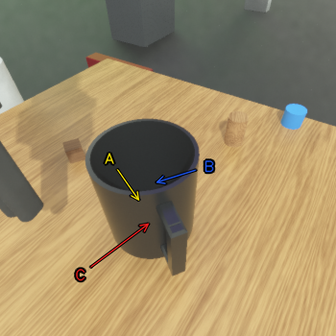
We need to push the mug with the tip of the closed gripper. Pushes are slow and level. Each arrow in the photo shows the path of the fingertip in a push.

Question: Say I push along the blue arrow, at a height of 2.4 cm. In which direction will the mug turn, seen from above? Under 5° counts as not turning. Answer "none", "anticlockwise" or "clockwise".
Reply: anticlockwise
